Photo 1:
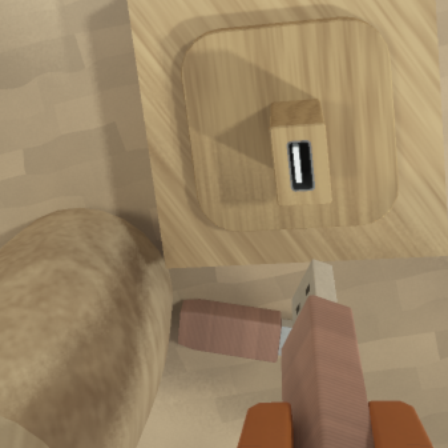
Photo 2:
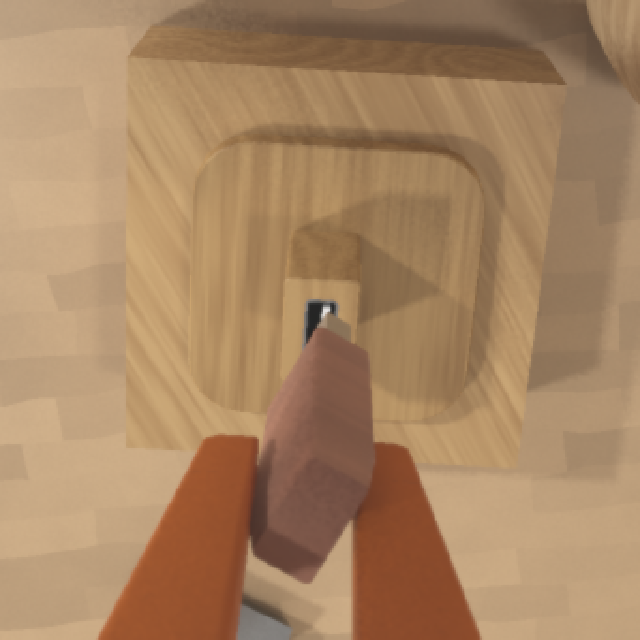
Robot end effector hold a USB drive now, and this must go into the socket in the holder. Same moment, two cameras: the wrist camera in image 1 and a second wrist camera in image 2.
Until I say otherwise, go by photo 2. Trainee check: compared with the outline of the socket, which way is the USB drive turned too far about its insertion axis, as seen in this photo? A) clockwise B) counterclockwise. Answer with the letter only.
A
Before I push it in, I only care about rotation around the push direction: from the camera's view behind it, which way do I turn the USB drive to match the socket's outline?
Counterclockwise
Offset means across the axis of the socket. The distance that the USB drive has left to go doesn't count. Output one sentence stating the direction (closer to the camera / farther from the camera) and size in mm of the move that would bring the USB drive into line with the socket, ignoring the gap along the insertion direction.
Move it 14 mm farther from the camera.
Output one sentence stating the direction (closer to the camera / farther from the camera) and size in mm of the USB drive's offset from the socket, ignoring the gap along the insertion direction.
The USB drive is 14 mm closer to the camera.
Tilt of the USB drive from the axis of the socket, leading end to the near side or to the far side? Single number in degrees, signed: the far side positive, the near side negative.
9
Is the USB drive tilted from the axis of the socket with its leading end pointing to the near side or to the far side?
Far side
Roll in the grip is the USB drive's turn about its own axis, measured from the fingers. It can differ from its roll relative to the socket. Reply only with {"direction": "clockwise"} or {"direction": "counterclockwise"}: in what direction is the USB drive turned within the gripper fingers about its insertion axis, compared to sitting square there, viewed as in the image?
{"direction": "clockwise"}
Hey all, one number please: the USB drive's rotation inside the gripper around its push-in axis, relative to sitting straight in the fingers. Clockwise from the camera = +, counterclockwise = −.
27°
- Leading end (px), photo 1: (311, 282)
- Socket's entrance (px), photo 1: (300, 166)
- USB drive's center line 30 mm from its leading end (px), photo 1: (323, 417)
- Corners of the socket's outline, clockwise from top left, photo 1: (288, 143), (308, 141), (313, 188), (293, 189)
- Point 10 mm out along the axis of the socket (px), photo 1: (302, 183)
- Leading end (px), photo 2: (319, 349)
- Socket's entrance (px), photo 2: (320, 332)
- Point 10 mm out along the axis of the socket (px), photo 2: (318, 361)
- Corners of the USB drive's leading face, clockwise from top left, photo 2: (326, 310), (351, 324), (313, 388), (288, 374)
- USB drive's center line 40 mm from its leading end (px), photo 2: (312, 481)
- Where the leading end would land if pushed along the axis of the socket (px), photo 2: (324, 265)
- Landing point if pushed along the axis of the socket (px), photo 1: (305, 216)
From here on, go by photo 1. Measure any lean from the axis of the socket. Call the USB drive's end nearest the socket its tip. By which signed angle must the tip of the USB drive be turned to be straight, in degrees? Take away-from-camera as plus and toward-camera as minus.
+9°
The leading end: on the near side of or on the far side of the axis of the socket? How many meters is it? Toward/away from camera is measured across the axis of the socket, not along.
Far side, 0.014 m
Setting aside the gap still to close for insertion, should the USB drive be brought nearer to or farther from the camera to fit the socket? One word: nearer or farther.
nearer
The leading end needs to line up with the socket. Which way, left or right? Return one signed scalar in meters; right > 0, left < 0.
0.000
